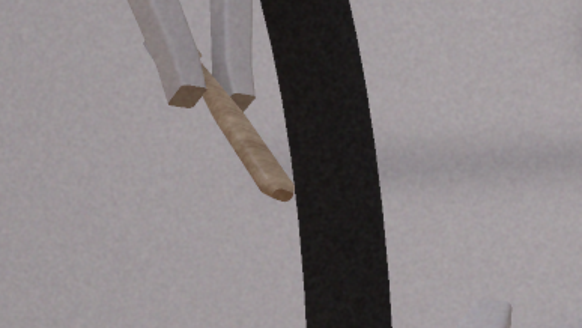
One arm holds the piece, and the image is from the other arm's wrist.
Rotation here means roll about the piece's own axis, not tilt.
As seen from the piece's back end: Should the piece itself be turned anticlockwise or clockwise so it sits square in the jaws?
clockwise

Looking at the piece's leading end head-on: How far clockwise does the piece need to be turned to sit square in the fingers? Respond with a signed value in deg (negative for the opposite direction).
-15.5

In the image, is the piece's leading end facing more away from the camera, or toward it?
toward

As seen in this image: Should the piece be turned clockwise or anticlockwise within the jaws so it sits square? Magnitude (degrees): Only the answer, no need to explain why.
15.5 degrees anticlockwise
